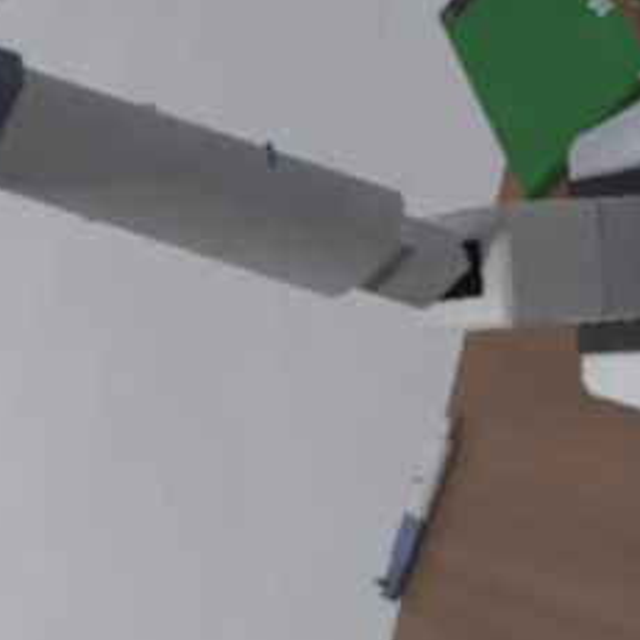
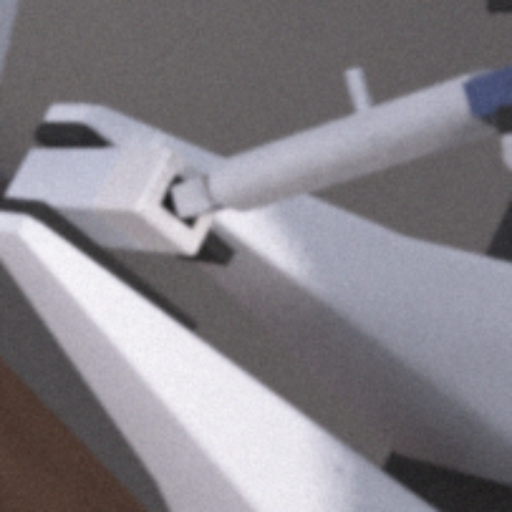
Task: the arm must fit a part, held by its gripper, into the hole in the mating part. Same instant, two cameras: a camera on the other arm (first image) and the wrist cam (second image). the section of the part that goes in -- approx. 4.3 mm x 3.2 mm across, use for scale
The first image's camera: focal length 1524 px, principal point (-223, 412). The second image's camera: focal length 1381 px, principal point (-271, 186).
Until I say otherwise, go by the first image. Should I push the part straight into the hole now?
No. Tilt the part's back end 19.1 deg toward the bottom of the picture and 2.2 deg toward the viewer, pivoting on its tip. Roll it 37.5 deg clockwise, as seen from its back end. Then push it straight in.

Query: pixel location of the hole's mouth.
(455, 270)

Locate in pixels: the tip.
(441, 271)

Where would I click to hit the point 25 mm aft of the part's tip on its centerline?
(87, 154)

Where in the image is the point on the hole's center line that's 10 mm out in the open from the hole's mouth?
(317, 279)

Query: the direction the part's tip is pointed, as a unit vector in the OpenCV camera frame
[0.94, 0.26, 0.23]

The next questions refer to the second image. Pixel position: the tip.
(189, 201)

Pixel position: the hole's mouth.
(183, 201)

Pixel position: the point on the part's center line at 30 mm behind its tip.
(480, 104)

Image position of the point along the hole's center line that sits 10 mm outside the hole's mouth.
(257, 205)

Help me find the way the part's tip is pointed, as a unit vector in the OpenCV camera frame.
[-0.50, 0.27, 0.82]

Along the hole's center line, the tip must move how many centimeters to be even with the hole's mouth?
0.09 cm

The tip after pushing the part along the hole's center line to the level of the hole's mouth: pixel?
(182, 201)

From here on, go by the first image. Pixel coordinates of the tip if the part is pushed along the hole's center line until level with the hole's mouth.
(454, 271)
